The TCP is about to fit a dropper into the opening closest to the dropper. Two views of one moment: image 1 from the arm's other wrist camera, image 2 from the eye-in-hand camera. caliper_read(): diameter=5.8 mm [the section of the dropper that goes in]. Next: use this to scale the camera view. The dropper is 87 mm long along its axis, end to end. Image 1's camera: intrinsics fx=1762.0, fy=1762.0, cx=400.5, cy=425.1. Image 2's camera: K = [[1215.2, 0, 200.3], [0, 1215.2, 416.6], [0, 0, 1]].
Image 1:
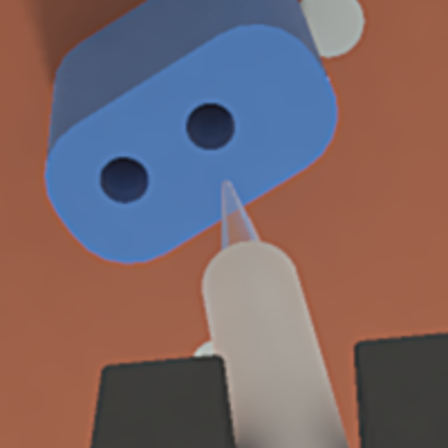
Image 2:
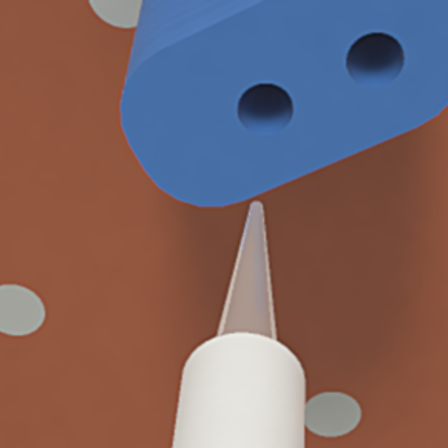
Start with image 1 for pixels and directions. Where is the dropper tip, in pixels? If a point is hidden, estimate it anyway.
[226, 185]

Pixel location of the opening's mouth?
[210, 126]

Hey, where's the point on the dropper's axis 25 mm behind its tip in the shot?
[247, 271]

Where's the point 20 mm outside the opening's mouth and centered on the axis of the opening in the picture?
[219, 179]

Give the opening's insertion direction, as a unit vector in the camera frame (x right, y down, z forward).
[-0.14, -0.46, 0.88]

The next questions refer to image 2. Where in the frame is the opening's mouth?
[265, 109]

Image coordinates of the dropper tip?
[256, 206]

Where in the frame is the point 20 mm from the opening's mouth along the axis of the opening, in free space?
[264, 201]

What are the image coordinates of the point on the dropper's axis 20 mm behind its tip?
[247, 322]

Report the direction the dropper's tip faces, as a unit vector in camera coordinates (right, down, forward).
[0.07, -0.63, 0.77]

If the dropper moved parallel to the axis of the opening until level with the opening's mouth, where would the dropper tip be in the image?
[258, 107]

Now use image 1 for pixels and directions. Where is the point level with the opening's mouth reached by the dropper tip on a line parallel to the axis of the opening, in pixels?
[216, 128]

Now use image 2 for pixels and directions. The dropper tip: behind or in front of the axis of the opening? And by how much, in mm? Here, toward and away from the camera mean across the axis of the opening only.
0 mm

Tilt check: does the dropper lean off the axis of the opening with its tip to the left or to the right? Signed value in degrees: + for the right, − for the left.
2

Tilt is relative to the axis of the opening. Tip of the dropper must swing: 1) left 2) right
1

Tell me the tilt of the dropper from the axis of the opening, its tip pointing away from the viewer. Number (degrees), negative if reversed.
1

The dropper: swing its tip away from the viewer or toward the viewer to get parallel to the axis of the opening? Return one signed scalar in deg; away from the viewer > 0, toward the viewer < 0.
-1

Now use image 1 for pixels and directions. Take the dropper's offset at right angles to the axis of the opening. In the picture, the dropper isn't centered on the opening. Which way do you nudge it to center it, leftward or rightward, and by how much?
Leftward, 1 mm
